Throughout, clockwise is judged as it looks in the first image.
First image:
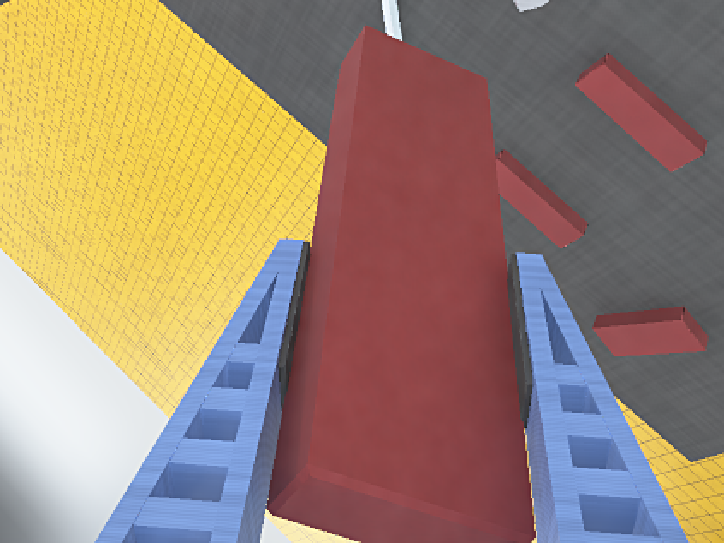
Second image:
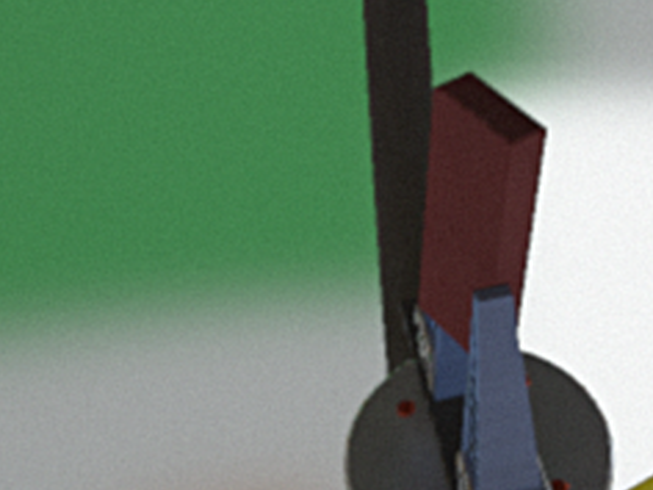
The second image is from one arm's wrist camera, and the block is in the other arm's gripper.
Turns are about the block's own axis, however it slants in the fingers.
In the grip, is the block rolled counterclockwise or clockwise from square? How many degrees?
26° clockwise
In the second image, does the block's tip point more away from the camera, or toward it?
toward
